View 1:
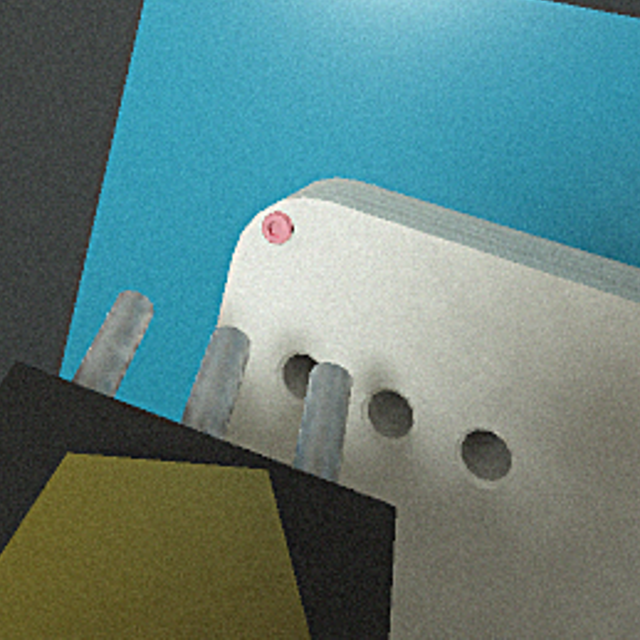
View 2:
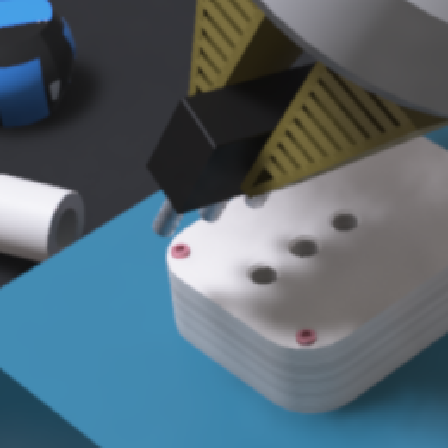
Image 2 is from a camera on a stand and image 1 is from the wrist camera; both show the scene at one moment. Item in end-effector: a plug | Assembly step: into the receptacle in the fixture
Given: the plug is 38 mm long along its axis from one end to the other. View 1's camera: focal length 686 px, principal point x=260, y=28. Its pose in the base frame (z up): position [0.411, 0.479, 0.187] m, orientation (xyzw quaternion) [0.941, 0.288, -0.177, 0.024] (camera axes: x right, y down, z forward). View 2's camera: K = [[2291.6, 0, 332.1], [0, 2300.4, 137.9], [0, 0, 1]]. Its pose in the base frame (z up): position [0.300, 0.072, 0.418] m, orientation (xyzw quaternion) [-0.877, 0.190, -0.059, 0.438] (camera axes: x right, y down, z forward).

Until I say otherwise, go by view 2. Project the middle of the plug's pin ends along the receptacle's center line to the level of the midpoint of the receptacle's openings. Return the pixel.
x=215, y=268
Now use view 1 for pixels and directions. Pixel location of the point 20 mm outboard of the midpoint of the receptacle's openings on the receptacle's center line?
x=355, y=511
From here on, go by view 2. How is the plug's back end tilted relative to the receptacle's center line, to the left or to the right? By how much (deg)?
24° right
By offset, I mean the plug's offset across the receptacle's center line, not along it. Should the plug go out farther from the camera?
Yes
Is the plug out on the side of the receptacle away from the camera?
No
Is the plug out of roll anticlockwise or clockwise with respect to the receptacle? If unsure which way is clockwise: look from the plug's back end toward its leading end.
Clockwise
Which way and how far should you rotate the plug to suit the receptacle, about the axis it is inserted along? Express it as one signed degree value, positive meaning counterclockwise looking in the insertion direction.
+7°
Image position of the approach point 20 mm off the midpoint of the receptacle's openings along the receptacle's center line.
x=298, y=174
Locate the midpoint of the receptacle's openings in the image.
x=304, y=246
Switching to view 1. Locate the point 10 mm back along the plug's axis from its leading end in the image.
x=205, y=419
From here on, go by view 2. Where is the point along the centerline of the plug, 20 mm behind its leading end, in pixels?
x=241, y=156
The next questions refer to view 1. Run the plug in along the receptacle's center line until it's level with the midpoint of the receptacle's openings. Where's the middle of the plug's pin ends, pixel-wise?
x=275, y=299
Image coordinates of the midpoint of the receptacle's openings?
x=389, y=416
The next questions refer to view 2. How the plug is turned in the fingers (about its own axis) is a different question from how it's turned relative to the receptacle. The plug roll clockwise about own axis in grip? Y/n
Yes
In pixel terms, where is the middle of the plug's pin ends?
x=209, y=213
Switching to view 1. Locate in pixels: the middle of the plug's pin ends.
x=231, y=341
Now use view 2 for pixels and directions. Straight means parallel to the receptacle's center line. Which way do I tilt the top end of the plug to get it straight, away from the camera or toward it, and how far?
Away from the camera, 14 degrees
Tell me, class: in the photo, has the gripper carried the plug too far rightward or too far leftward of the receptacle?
It has carried it too far leftward.
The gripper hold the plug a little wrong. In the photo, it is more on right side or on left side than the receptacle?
Left side
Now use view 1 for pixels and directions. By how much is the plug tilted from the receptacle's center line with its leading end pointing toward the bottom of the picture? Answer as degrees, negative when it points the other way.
-27
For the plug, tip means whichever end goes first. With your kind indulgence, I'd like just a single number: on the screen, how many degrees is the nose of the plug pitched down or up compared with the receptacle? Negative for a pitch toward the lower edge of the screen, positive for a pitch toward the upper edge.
+27°
